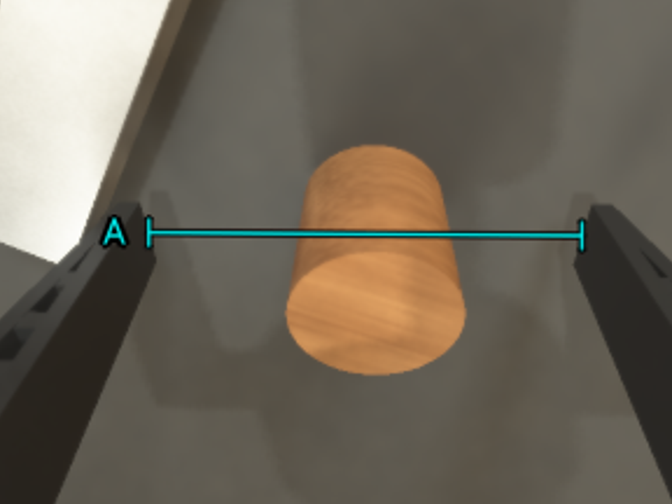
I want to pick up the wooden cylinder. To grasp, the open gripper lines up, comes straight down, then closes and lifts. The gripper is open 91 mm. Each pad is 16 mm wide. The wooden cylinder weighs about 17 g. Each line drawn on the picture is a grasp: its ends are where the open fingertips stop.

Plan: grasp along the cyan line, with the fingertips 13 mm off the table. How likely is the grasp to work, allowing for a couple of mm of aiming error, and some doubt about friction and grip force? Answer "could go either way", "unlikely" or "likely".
likely
